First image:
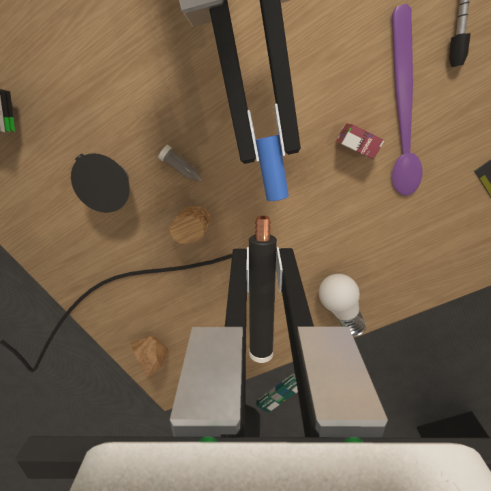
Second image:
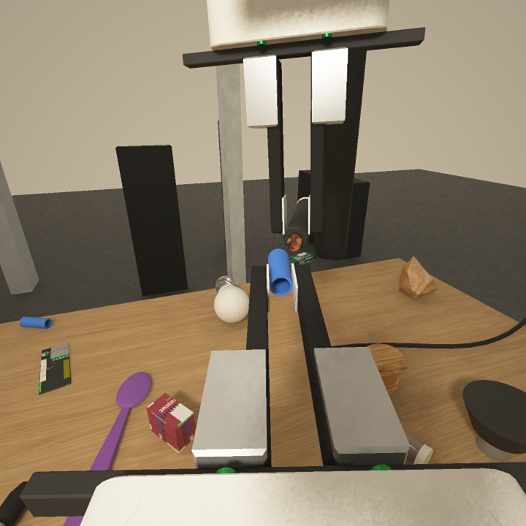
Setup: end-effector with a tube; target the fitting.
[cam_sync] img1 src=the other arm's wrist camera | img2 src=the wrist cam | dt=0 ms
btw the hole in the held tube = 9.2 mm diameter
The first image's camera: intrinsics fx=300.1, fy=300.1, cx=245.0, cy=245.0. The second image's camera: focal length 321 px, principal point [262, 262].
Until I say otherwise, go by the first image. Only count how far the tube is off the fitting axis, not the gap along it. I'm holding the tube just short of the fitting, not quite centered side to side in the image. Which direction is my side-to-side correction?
Leftward.
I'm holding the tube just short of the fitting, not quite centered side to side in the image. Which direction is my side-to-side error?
Rightward.
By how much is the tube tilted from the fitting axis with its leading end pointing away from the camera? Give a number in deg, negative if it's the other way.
-3
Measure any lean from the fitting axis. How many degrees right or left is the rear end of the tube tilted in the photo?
11° left.
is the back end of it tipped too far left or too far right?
left
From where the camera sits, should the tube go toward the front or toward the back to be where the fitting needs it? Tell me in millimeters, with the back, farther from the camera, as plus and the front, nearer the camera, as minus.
-4.5 mm
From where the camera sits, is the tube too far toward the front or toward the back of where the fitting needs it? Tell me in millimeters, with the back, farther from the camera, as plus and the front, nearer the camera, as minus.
+4.5 mm
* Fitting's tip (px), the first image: [263, 217]
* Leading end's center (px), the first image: [277, 198]
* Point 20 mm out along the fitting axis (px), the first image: [263, 179]
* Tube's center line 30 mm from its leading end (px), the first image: [267, 139]
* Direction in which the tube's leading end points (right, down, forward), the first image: [0.20, 0.92, 0.34]
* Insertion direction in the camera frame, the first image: [0.01, 0.91, 0.41]
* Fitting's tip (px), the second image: [293, 245]
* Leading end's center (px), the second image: [278, 257]
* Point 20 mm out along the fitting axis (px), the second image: [289, 259]
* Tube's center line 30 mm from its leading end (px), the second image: [280, 284]
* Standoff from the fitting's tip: 9.4 mm
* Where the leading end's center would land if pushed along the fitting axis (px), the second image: [280, 251]
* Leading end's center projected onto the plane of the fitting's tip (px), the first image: [277, 215]
